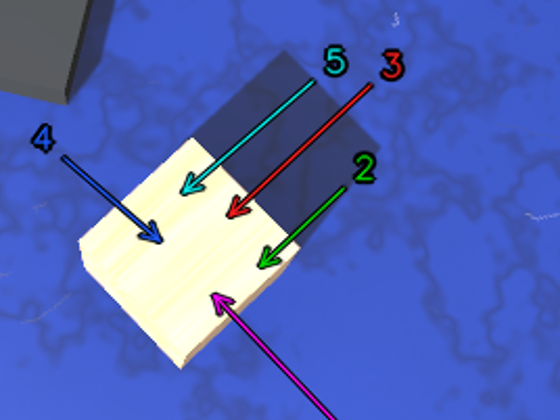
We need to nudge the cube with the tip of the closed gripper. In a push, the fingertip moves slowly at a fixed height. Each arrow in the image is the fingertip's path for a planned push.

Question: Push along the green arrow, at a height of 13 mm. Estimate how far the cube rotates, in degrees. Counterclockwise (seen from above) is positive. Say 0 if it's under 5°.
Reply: -19
